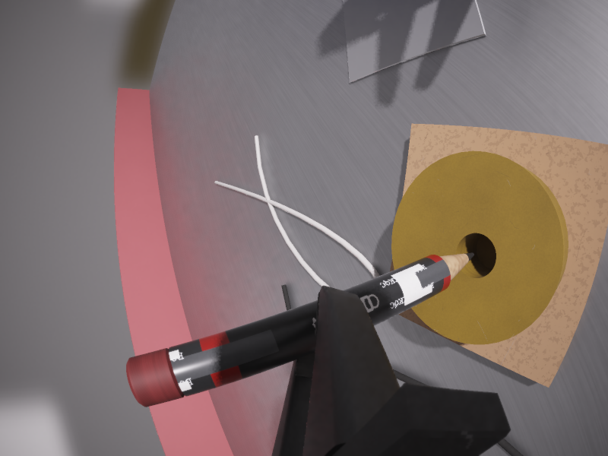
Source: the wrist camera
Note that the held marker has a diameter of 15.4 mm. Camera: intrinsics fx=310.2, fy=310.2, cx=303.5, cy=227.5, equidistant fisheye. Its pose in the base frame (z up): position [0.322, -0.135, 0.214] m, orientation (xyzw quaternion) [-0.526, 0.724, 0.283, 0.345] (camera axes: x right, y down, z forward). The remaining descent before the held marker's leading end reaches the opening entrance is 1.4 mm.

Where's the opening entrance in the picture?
(475, 255)
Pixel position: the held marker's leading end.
(472, 254)
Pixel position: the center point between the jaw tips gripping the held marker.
(325, 319)
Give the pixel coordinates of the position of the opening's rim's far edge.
(456, 261)
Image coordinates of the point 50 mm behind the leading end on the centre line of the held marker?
(390, 294)
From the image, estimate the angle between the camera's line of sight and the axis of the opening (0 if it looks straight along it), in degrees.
23 degrees
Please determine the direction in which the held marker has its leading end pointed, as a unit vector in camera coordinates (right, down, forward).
[0.90, -0.24, 0.37]
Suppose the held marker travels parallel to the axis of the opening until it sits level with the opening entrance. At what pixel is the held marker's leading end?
(473, 254)
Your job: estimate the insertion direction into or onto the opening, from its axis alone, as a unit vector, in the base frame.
[0.00, 0.00, -1.00]
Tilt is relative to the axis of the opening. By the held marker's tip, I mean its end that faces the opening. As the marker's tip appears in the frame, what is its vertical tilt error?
Tip tilted up
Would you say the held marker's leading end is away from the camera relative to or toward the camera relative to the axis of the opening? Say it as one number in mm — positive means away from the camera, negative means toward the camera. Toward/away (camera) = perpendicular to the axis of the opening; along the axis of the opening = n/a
0.6
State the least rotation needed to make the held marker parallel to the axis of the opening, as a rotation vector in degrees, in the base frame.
[17, 7, 0]
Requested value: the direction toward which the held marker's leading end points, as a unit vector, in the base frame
[0.12, -0.29, -0.95]
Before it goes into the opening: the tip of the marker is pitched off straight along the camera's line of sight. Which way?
Toward the lens
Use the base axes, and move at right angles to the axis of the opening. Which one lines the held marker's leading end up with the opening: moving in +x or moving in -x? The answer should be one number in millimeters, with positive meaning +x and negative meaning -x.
-1.0
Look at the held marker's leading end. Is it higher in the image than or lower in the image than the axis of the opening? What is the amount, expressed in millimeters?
higher, 1.0 mm
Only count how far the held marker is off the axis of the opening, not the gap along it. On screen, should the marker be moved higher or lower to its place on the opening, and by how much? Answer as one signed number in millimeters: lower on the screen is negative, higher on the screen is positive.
-1.0 mm
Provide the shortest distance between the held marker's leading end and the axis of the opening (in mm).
1.2 mm
